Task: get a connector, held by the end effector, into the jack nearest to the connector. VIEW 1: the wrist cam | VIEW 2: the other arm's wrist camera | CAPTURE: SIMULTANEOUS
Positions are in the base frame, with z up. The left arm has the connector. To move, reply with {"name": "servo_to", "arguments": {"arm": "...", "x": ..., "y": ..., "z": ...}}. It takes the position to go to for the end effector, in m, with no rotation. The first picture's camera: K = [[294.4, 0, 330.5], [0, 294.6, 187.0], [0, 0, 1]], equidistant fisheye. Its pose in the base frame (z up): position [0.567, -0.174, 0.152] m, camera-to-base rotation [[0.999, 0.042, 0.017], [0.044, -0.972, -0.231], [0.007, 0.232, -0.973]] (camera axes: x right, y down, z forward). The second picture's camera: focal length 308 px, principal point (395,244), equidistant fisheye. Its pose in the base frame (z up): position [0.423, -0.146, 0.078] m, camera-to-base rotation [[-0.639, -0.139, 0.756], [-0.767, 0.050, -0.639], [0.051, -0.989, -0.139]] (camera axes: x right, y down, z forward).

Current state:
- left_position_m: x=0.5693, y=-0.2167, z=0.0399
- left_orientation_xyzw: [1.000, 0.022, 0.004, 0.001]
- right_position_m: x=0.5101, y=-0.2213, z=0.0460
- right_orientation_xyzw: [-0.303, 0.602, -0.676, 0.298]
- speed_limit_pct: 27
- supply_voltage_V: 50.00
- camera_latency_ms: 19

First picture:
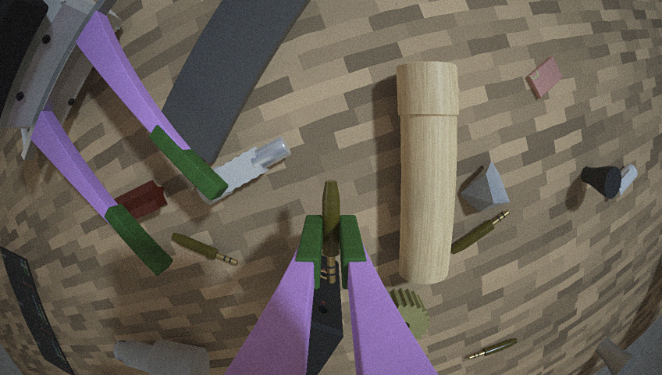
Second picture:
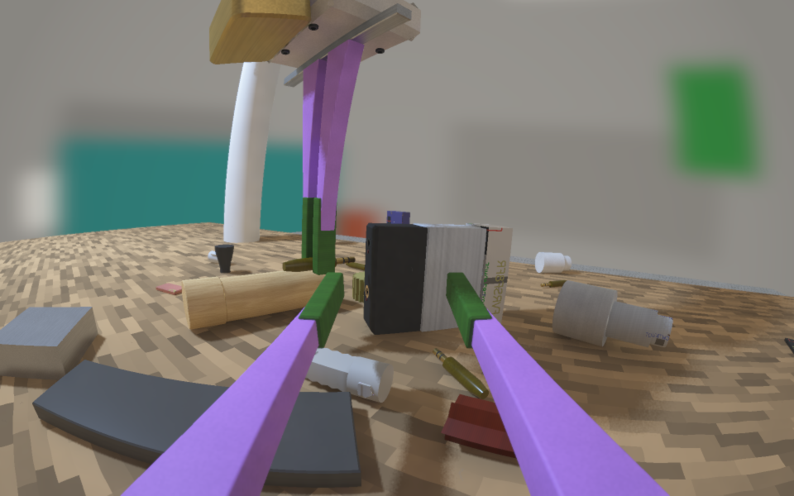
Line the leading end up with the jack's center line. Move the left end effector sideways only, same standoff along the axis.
{"name": "servo_to", "arguments": {"arm": "left", "x": 0.5692, "y": -0.2167, "z": 0.0495}}
